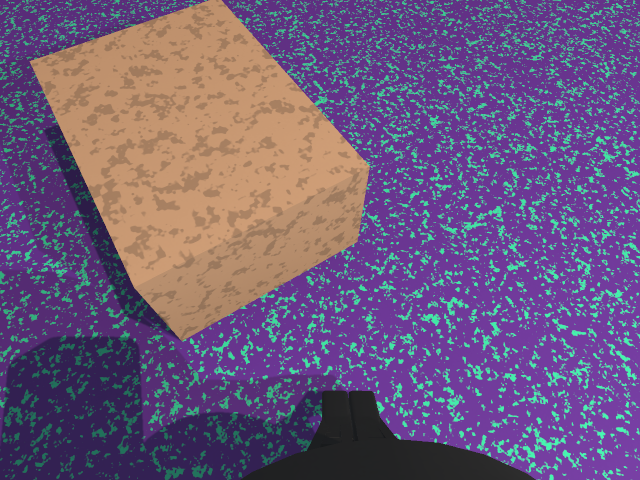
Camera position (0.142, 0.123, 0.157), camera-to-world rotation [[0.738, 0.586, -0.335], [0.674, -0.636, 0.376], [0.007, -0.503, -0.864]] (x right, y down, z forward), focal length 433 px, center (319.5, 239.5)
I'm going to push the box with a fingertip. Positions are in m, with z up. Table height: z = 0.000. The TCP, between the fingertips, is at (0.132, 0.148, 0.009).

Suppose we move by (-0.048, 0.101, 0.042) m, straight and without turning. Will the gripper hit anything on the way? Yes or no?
No

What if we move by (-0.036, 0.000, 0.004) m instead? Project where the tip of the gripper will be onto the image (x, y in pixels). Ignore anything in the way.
(268, 326)

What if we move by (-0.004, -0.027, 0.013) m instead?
(276, 460)

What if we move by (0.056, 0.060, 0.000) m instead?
(592, 383)
